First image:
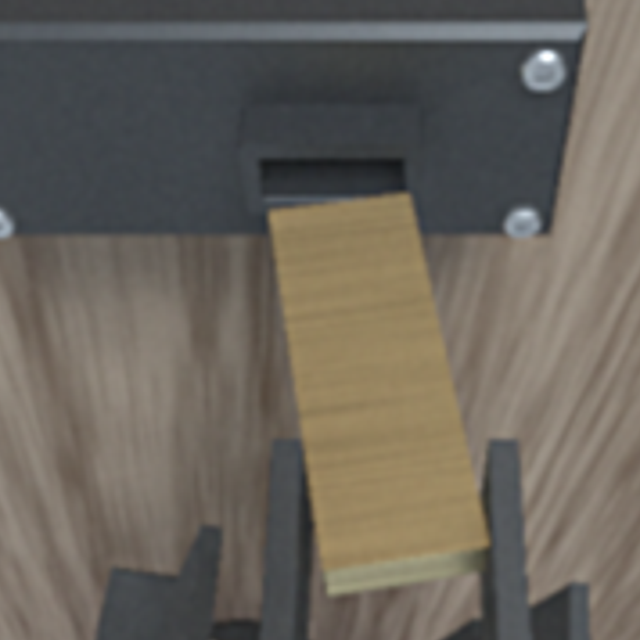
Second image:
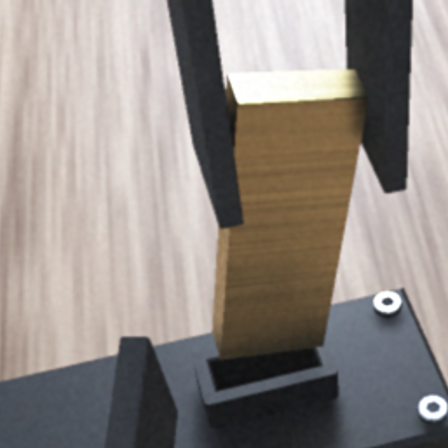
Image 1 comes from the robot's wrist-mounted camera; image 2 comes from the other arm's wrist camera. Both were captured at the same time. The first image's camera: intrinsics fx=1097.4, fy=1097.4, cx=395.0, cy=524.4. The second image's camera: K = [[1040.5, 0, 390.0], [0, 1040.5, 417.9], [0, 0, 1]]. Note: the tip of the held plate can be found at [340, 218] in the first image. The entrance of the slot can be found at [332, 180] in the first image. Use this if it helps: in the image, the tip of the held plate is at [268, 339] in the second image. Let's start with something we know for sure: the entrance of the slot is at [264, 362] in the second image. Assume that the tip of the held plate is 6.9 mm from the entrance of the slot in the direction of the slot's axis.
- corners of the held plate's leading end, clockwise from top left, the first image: [268, 209], [408, 192], [408, 227], [273, 244]
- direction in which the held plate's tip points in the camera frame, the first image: [-0.16, -0.88, 0.45]
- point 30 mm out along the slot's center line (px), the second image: [248, 250]
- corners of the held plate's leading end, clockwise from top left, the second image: [212, 332], [313, 320], [323, 347], [220, 360]
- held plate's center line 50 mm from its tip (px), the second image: [294, 118]
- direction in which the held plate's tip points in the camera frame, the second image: [-0.17, 0.61, 0.78]
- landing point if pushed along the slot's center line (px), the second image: [271, 363]
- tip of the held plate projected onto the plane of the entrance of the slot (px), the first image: [341, 183]

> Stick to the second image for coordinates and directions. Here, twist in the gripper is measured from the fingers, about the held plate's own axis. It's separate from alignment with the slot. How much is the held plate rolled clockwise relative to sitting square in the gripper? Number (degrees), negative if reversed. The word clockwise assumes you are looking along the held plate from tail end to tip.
0.1

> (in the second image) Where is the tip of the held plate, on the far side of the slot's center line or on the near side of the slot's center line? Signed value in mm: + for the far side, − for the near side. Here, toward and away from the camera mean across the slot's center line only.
-0.3

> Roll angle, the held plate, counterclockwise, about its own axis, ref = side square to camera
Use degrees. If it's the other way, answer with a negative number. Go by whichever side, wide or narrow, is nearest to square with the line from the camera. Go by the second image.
19.1

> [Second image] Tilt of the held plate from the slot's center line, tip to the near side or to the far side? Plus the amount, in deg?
near side, 0.2°

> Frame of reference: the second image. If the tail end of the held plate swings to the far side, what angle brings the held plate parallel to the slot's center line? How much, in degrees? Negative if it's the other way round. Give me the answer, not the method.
-0.2

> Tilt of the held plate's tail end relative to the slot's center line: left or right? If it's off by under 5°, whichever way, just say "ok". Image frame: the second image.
right
